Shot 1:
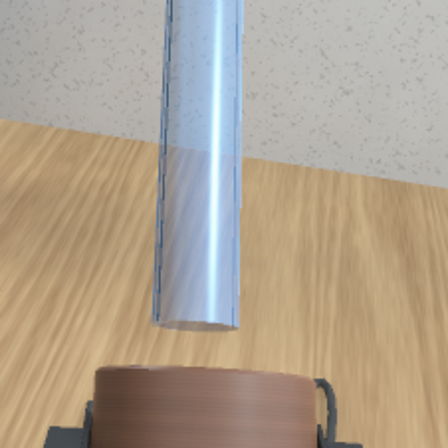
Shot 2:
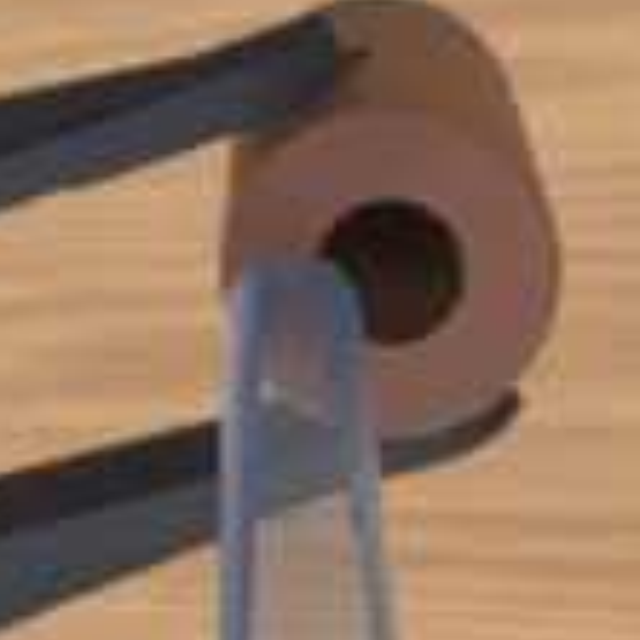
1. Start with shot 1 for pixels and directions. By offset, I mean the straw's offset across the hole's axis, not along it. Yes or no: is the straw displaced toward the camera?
Yes

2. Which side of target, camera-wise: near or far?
Near.

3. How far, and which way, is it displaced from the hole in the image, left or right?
1.1 mm left

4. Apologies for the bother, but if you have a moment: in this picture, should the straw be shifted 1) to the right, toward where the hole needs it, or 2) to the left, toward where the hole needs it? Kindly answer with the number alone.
1
